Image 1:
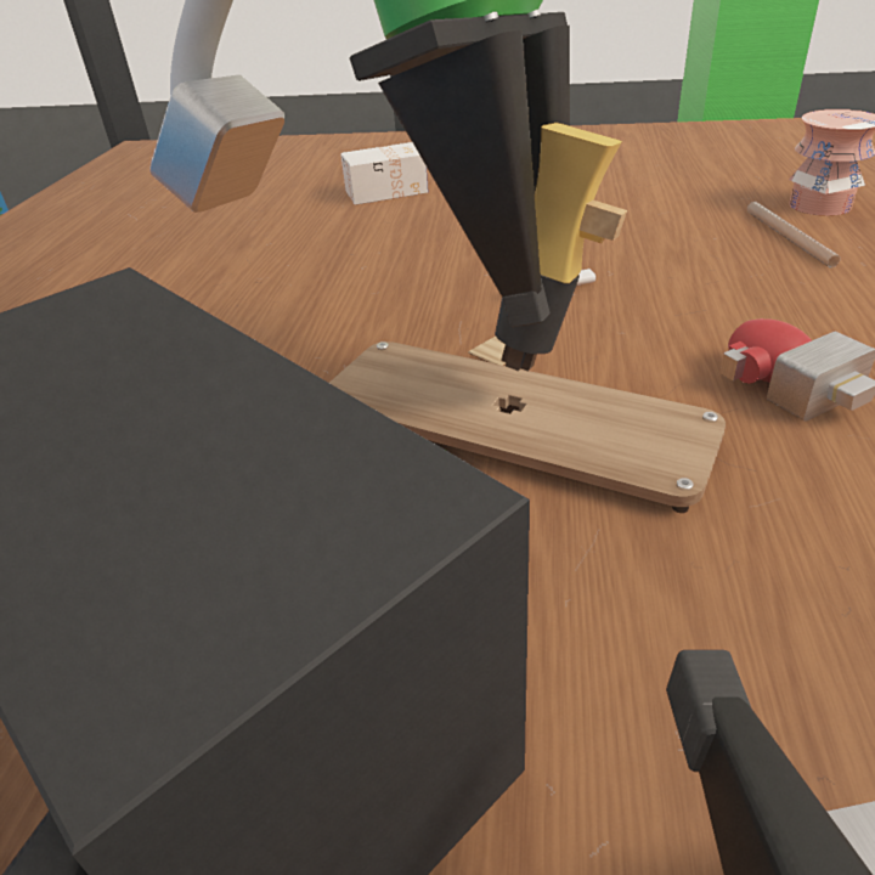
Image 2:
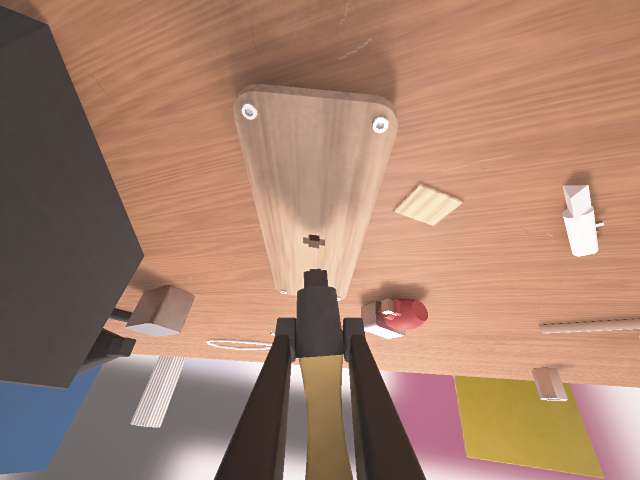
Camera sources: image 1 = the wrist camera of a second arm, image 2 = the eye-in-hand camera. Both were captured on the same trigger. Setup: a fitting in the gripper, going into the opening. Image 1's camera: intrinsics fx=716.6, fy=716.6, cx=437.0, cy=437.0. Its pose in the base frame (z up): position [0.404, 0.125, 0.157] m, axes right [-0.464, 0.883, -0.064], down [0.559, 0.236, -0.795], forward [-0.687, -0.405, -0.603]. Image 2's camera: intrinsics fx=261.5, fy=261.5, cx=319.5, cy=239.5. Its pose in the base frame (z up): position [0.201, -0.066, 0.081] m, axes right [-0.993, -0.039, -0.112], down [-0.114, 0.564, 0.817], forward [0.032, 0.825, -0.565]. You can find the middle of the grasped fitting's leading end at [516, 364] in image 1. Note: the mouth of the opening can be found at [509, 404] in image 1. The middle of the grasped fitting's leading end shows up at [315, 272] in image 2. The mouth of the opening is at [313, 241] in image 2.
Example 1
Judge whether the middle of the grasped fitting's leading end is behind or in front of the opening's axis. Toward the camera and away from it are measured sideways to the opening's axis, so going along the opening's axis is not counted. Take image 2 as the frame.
behind
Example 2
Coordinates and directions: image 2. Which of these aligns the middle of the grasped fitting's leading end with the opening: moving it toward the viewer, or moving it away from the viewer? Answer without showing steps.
toward
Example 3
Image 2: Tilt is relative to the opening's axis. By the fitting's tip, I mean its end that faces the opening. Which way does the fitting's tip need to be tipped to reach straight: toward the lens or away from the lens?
Away from the lens, by 10°.
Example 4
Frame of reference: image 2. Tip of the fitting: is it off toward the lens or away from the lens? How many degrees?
Toward the lens, 10°
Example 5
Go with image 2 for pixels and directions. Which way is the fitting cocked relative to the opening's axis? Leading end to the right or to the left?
left
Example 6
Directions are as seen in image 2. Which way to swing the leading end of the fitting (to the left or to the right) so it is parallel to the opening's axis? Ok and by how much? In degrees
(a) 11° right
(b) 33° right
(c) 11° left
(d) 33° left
a
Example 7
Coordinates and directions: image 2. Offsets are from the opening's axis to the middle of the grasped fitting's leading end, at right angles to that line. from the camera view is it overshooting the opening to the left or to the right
to the right
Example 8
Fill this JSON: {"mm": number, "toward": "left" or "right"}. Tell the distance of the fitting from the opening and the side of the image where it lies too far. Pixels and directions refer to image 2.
{"mm": 2.8, "toward": "right"}
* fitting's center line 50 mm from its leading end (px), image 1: [557, 222]
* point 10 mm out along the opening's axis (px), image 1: [509, 380]
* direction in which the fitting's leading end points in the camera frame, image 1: [-0.19, 0.83, 0.53]
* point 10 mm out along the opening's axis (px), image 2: [311, 259]
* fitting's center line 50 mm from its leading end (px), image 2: [323, 396]
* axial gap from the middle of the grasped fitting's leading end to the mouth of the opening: 1.57 cm
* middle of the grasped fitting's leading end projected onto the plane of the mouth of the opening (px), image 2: [319, 244]
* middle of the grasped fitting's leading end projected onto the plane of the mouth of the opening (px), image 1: [516, 401]
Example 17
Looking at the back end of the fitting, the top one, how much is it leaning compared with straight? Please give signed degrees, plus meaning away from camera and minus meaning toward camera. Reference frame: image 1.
+6°
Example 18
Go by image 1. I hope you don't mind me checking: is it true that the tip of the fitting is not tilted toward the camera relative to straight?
No
